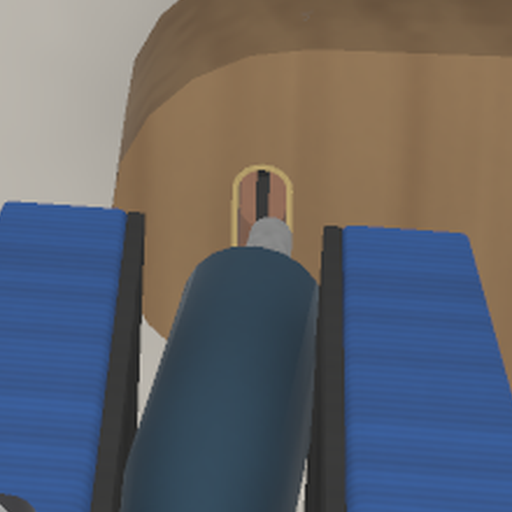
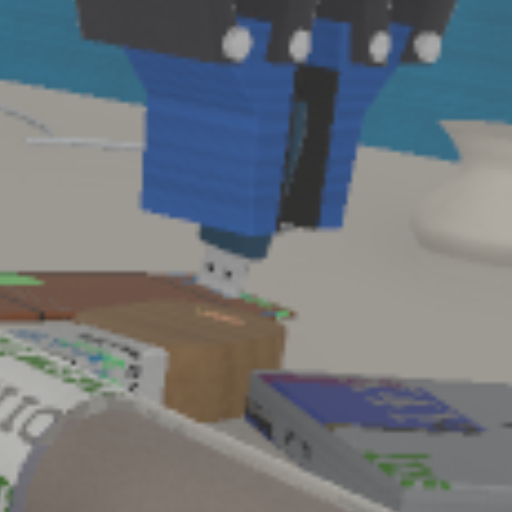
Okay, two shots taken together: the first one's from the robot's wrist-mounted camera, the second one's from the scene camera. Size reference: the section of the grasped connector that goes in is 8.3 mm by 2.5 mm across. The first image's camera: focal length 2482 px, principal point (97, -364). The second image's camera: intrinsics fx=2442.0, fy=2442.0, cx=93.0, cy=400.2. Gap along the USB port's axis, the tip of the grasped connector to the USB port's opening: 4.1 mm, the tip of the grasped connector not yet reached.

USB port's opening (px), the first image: (261, 231)
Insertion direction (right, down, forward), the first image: [0.08, -0.35, 0.93]
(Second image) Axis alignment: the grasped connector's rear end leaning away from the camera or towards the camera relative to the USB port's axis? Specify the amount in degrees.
Away, 1 degree
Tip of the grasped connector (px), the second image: (217, 291)
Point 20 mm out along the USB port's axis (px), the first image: (253, 446)
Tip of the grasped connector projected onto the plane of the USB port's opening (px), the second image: (214, 316)
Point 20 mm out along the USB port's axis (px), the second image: (236, 192)
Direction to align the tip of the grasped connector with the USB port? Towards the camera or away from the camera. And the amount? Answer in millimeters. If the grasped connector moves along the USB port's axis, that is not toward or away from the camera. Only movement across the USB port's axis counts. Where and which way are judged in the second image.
0 mm
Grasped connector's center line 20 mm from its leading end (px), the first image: (220, 461)
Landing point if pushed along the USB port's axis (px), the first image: (269, 239)
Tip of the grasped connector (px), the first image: (268, 279)
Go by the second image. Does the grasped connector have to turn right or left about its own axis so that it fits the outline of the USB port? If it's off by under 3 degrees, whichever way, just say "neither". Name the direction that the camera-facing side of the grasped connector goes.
neither
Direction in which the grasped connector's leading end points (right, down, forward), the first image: [0.19, -0.22, 0.96]
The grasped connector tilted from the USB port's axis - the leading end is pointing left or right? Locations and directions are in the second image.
Left
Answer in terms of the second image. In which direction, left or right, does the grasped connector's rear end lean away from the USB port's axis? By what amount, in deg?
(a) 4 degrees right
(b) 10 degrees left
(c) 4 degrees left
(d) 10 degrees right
d
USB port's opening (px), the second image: (218, 316)
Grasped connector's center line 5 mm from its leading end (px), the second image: (227, 261)
